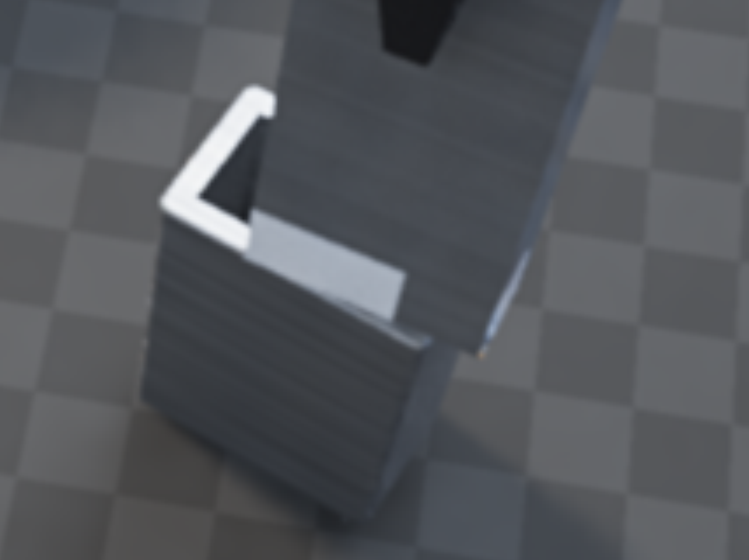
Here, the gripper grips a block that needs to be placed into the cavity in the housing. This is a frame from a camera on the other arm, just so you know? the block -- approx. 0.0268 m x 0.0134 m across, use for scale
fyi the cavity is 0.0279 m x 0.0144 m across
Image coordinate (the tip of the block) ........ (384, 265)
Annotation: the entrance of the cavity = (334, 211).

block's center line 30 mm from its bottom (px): (437, 71)
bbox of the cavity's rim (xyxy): [192, 111, 476, 318]
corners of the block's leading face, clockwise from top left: (297, 180), (519, 273), (476, 356), (249, 258)
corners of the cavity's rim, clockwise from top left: (259, 111), (476, 225), (413, 318), (192, 198)
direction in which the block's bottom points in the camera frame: [-0.03, 0.55, 0.83]
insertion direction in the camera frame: [-0.01, 0.47, 0.88]
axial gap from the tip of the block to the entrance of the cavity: 6.3 mm
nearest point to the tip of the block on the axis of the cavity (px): (342, 179)
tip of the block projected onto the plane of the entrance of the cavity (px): (375, 297)

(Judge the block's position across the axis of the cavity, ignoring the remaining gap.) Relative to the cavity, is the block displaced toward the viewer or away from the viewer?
Toward the viewer

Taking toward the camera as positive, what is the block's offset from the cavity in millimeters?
9.6 mm

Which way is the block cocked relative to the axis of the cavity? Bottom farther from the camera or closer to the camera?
closer

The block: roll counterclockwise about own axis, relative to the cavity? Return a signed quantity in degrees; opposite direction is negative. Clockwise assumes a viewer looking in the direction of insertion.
5.3

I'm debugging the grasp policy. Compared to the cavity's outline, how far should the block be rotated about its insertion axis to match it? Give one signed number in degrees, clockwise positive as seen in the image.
5.3°

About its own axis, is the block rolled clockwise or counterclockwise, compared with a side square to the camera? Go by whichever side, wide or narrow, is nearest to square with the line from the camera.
clockwise
